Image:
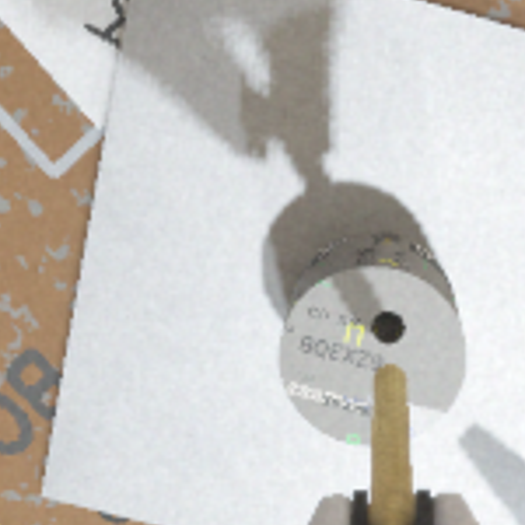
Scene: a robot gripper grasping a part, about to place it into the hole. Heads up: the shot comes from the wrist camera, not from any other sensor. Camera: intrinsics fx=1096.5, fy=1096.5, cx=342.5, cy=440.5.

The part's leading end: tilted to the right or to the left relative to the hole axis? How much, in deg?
0 deg
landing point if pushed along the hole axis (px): (388, 347)
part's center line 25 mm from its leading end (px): (390, 430)
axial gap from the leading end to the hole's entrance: 18.8 mm
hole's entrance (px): (388, 327)
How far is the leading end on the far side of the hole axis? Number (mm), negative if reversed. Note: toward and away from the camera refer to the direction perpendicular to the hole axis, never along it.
4.2
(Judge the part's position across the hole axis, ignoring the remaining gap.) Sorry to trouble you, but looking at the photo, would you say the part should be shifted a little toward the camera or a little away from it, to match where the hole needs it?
toward
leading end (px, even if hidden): (389, 379)
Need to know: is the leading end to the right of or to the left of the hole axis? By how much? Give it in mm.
0.0 mm
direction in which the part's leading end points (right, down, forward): [0.03, -0.38, 0.92]
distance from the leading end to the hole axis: 4.2 mm
